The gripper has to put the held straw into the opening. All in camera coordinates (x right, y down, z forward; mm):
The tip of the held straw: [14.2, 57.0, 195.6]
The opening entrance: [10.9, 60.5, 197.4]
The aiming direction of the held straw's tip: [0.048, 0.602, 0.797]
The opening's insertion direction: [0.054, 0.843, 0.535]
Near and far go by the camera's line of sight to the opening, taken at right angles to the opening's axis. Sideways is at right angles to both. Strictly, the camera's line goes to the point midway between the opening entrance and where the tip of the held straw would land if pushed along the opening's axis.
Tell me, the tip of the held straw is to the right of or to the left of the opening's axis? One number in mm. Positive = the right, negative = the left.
4

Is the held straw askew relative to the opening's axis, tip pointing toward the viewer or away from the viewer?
away

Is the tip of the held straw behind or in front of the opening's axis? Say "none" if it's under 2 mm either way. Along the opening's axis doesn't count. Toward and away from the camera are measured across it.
none

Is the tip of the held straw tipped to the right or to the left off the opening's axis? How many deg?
1 degree left
